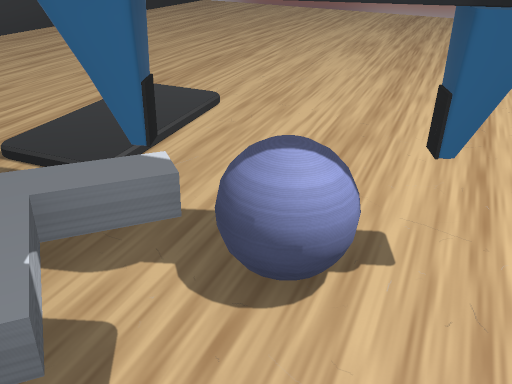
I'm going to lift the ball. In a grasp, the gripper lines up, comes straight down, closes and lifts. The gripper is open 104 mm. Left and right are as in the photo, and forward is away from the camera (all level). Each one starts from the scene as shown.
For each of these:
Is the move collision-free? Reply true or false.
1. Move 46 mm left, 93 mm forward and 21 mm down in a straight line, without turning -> true
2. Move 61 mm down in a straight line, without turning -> false
